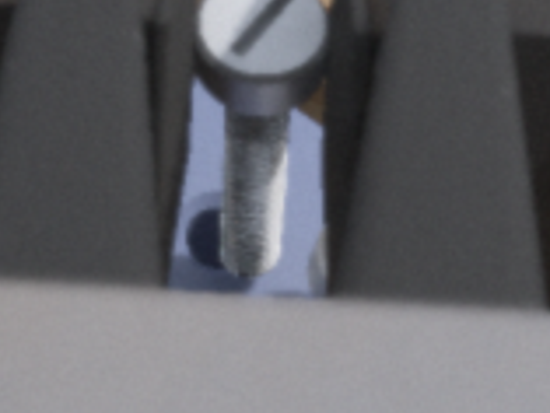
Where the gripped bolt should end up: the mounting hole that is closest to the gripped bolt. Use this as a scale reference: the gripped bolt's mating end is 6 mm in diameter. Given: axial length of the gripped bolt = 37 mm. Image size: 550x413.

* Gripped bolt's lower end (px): (249, 252)
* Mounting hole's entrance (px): (219, 232)
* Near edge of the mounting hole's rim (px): (208, 260)
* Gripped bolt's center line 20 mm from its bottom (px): (256, 139)
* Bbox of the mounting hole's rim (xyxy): [186, 202, 251, 263]
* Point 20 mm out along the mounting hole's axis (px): (257, 124)
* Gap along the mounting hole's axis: 2.5 mm
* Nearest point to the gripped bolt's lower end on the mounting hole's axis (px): (223, 219)
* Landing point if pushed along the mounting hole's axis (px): (244, 264)

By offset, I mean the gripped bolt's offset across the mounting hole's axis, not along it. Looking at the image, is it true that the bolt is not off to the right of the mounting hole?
No

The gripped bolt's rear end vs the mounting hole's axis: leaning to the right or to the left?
Left

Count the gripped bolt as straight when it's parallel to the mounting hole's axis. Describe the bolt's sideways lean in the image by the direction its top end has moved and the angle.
Left, 9°
